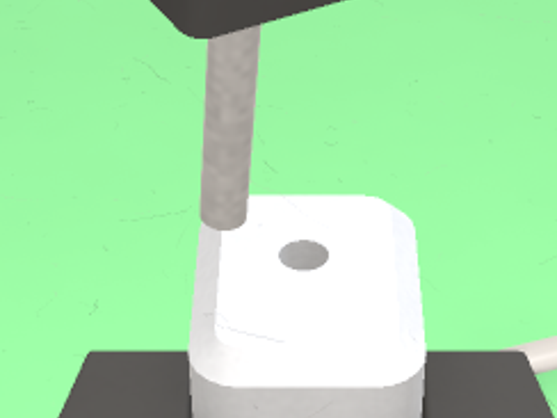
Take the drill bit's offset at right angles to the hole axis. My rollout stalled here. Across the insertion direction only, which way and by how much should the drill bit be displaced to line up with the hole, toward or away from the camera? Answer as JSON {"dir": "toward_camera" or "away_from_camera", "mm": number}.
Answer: {"dir": "away_from_camera", "mm": 6.8}

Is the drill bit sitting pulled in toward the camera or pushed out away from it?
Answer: Pulled in toward the camera, 6.8 mm.

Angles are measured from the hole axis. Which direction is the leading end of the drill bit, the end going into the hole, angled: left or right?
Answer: left

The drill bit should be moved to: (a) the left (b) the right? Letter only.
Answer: b

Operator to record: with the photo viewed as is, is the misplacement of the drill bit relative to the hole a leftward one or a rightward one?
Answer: Leftward

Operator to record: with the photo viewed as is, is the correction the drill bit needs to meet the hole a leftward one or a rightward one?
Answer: Rightward

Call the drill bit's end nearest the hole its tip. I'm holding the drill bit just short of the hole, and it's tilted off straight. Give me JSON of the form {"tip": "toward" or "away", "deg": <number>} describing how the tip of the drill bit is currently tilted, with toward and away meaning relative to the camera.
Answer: {"tip": "away", "deg": 5.1}
